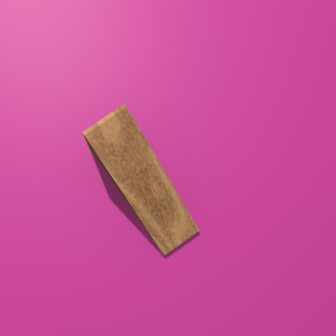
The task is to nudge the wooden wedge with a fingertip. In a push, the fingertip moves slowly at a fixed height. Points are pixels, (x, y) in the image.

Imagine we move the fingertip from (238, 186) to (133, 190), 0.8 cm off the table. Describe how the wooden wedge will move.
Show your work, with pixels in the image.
In the image, it goes mostly left.
The center of mass is at (133, 170).
The push's line passes below the center of mass.
Pushing left, below the center of mass, turns it clockwise.
Answer: It slides, and turns clockwise by about 25° (seen from above).
